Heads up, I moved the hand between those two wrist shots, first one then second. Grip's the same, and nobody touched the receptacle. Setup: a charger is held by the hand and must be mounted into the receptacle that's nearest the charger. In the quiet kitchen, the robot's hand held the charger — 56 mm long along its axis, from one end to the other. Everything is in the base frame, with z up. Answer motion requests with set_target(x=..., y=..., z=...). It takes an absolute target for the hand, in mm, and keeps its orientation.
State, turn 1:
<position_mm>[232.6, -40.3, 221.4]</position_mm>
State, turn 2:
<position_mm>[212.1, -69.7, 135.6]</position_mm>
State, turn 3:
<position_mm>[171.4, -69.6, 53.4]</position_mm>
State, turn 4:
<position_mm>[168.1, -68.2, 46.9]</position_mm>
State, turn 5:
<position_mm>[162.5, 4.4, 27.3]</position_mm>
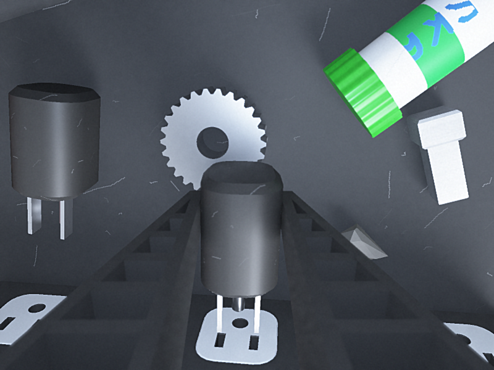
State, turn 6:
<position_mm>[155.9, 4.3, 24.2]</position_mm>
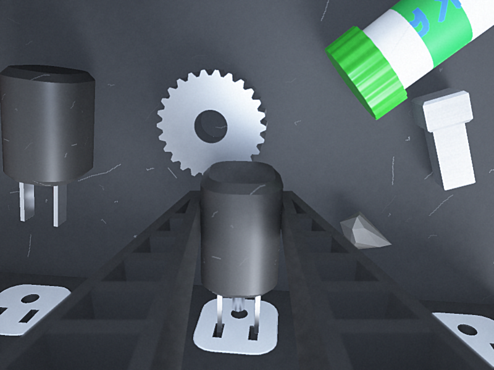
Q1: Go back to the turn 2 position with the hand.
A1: set_target(x=212.1, y=-69.7, z=135.6)
